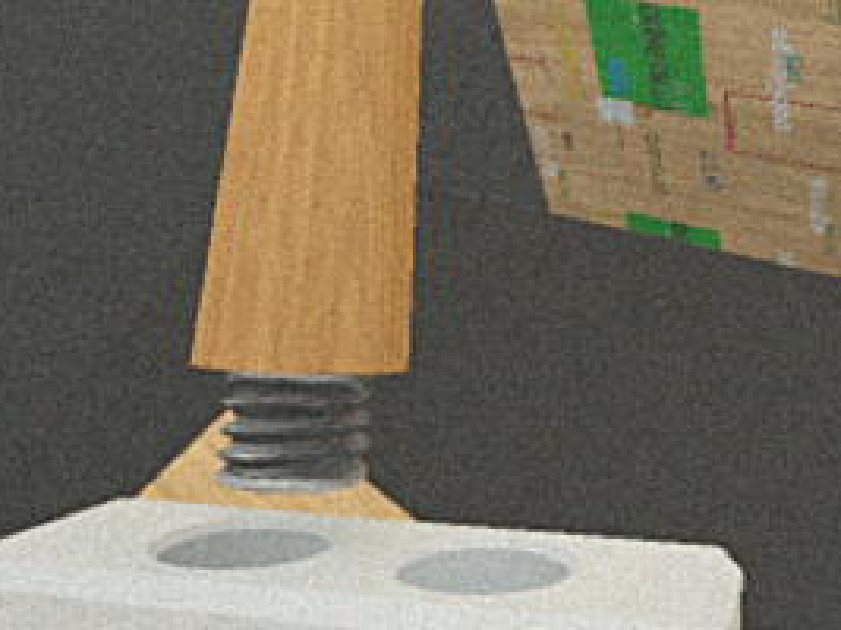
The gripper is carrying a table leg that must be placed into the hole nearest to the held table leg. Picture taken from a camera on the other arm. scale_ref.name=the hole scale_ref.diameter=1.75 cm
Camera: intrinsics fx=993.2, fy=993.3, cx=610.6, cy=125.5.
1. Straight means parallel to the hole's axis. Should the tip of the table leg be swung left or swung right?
It should be swung right.
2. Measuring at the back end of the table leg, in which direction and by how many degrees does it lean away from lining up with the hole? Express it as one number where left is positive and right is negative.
-2°
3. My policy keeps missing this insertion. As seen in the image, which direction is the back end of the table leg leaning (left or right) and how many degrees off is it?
Right, 2 degrees
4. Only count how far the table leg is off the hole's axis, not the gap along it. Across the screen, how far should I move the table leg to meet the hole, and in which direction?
4 mm to the left
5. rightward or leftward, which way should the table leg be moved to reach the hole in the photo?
leftward
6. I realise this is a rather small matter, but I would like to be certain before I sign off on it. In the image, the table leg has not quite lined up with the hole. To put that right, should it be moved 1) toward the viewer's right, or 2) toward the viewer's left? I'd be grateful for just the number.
2
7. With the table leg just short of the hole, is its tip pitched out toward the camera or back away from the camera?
Out toward the camera
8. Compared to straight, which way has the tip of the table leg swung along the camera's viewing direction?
Toward the camera
